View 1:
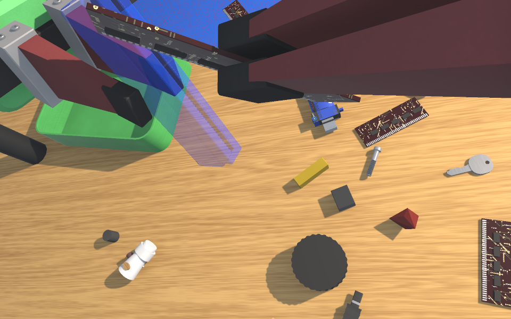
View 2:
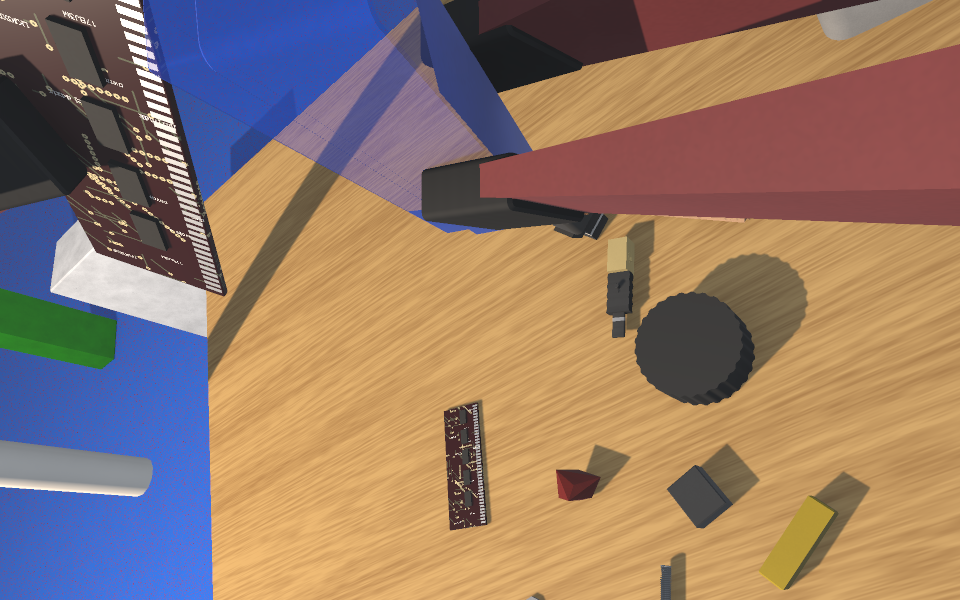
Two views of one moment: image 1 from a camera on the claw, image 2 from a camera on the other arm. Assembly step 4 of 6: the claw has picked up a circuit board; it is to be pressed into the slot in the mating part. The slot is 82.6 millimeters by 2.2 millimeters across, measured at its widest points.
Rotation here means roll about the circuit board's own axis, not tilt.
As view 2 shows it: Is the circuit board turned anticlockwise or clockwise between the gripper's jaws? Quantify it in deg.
12° anticlockwise
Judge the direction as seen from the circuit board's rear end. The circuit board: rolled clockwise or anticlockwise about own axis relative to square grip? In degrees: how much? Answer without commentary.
12° clockwise
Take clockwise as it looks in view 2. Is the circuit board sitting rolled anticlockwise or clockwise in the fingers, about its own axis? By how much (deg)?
12° anticlockwise
